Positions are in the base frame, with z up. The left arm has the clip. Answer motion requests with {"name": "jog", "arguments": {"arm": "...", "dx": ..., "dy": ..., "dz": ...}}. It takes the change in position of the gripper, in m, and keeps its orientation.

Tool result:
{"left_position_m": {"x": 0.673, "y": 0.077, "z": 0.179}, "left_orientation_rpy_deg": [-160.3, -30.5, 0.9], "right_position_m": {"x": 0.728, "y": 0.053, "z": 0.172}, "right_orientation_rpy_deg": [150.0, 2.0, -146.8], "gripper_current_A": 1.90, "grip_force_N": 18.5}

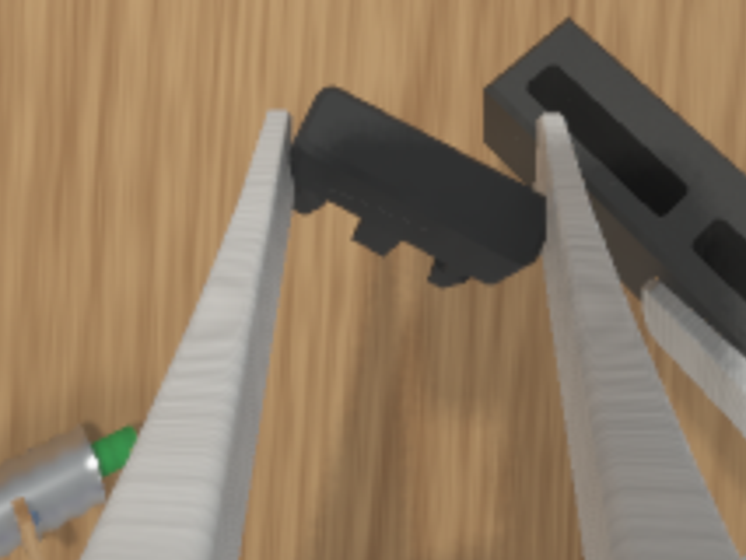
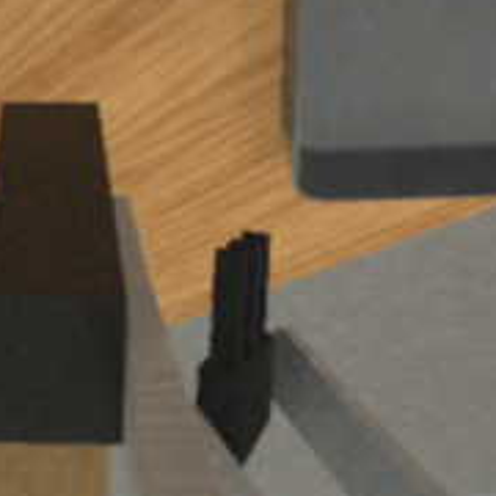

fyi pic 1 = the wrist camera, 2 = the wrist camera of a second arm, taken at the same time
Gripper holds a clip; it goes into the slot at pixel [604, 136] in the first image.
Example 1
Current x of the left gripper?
0.673 m
